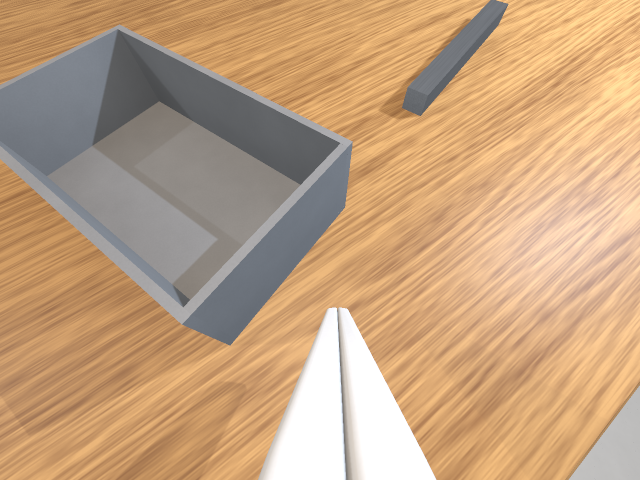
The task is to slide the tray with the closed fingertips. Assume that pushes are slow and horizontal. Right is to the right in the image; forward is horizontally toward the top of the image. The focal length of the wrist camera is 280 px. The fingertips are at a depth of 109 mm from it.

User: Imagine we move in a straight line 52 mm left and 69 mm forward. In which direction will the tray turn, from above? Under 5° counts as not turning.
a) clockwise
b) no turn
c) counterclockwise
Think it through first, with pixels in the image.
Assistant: The push goes from [337, 314] to [230, 177].
In the image, it goes mostly up.
The center of mass is at [173, 173]. Projected to the push's height, it's at [158, 152].
The push's line passes right of the center of mass.
Pushing up, right of the center of mass, turns it counterclockwise.
Answer: c

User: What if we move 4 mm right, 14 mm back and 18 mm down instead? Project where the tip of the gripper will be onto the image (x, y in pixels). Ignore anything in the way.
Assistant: [344, 358]

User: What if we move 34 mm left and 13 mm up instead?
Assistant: [242, 306]

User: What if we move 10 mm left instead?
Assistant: [311, 314]
